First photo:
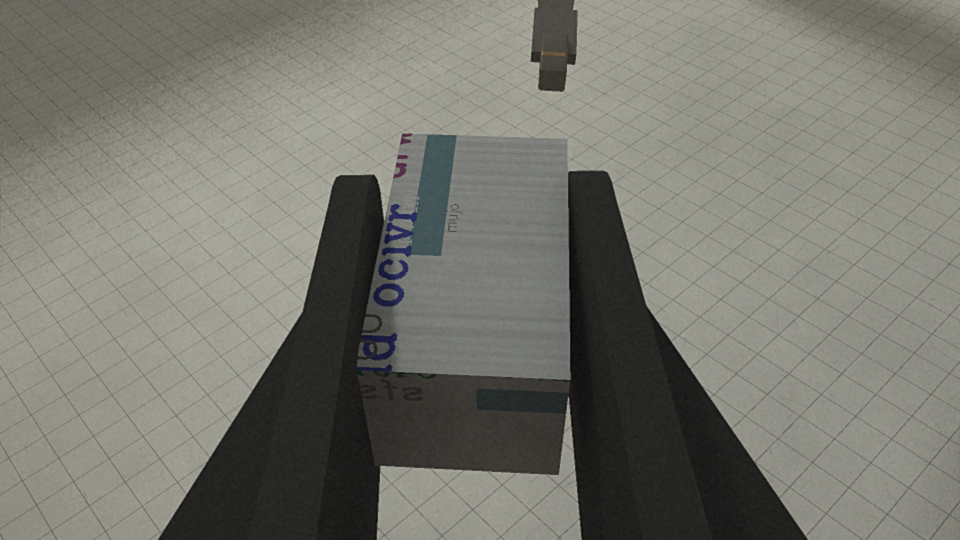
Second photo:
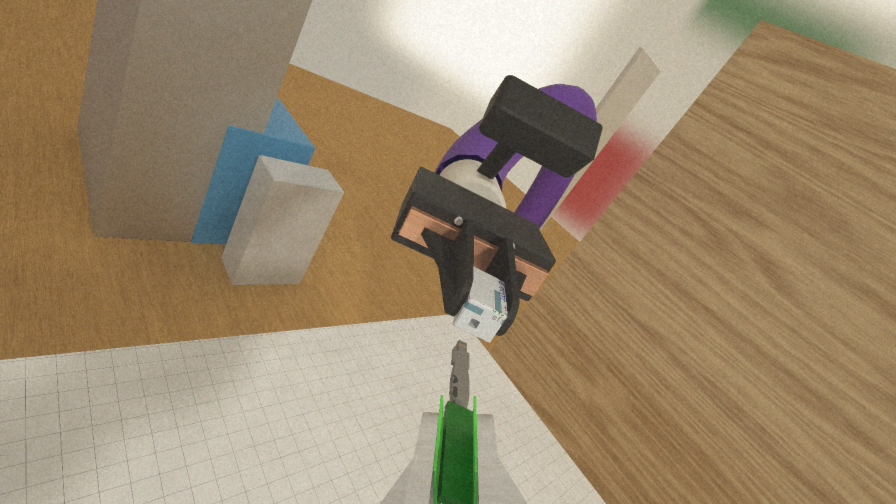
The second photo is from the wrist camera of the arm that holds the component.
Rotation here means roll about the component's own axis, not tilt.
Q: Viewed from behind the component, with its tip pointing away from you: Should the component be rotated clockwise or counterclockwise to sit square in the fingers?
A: counterclockwise
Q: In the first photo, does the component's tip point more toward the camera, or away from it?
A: toward
